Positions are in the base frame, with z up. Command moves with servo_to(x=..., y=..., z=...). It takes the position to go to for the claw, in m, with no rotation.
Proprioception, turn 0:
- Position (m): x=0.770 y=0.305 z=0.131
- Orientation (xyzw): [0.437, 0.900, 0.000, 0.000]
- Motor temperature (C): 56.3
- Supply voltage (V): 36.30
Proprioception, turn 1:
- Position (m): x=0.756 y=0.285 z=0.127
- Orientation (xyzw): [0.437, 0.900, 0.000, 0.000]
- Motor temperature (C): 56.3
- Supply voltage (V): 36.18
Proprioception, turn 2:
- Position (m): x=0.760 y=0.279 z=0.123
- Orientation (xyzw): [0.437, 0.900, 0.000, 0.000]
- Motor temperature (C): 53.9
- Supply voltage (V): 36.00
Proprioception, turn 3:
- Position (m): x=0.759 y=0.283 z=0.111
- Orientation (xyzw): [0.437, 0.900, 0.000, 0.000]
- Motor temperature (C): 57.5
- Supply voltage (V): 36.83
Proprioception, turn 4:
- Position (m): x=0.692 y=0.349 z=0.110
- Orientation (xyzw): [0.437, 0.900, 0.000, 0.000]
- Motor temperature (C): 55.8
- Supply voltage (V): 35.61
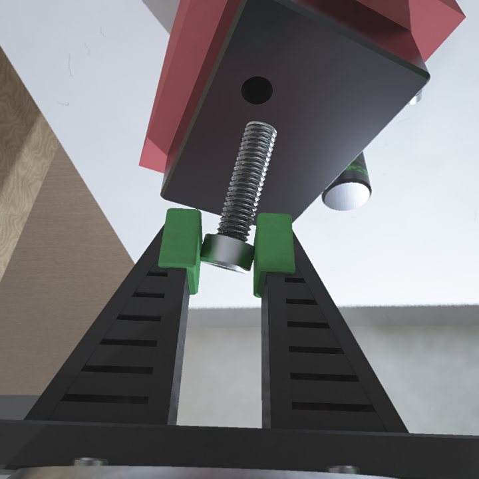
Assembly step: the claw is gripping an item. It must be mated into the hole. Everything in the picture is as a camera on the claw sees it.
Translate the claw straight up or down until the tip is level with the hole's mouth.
servo_to(x=0.692, y=0.349, z=0.091)
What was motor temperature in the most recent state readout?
55.8 C
